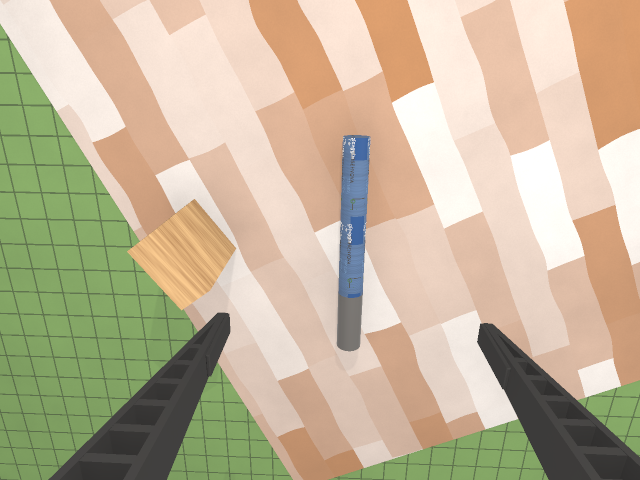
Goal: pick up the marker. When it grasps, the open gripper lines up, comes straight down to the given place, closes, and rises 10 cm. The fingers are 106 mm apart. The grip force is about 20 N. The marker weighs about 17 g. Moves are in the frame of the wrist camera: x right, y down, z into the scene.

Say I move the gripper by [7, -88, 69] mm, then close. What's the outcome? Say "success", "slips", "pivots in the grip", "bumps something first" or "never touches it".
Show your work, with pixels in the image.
Open fingertips: [265, 151] and [446, 156]
Their height above the table: 7 mm
Way in: clear.
The fingers overlap it by 9 mm from their tips.
Width at the pads: 15 mm
Once gripped, the pads press on it head-on.
Weight: about 17 g
Center of mass: [352, 250], 60 mm horizontally from the middle of where it's gripped
The pads can hold that.
Answer: success
